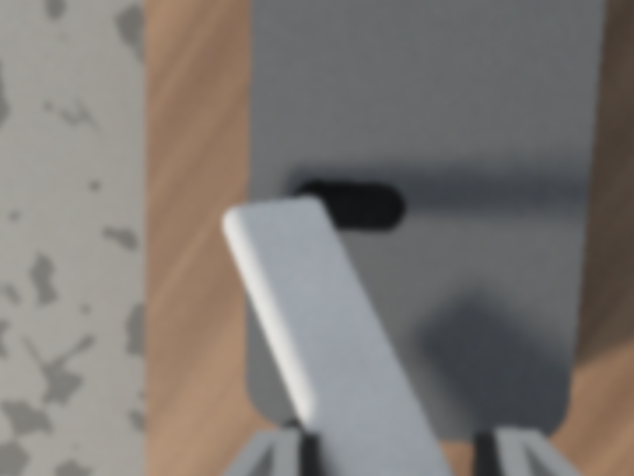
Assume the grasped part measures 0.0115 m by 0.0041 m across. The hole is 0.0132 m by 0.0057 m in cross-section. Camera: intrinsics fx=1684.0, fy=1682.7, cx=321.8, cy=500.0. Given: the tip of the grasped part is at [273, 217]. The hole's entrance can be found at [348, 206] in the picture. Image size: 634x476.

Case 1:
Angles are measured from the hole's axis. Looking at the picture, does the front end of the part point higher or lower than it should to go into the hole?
higher
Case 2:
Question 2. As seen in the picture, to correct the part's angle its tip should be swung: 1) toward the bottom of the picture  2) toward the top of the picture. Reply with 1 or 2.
1
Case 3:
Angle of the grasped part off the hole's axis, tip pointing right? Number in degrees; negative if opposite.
-24
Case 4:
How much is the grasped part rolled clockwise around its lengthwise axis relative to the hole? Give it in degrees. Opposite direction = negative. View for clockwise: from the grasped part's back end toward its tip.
-1
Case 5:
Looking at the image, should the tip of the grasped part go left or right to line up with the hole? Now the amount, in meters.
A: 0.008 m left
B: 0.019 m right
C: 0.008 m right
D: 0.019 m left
C
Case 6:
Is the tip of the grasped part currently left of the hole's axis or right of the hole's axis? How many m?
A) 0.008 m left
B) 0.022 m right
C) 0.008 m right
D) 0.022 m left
A
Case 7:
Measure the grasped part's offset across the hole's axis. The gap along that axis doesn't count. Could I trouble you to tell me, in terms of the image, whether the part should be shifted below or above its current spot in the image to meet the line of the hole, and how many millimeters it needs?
Above, 1 mm
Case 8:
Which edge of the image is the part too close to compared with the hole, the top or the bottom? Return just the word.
bottom
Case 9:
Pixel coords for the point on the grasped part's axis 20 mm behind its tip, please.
[320, 322]
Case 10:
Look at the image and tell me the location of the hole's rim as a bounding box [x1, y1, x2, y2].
[292, 179, 405, 233]
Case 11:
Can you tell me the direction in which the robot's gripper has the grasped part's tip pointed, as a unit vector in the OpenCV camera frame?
[-0.26, -0.66, 0.70]
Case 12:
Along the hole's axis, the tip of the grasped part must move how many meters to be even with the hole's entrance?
Can't tell exactly from nearly end-on: probably 0.000 to 0.010 m. A side view would settle it.
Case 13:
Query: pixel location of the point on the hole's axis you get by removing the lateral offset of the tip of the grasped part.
[342, 213]
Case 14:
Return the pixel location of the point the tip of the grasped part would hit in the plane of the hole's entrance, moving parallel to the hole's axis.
[281, 210]
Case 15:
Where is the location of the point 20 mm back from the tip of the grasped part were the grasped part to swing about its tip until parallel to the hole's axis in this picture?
[237, 251]
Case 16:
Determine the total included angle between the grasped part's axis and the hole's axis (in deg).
34
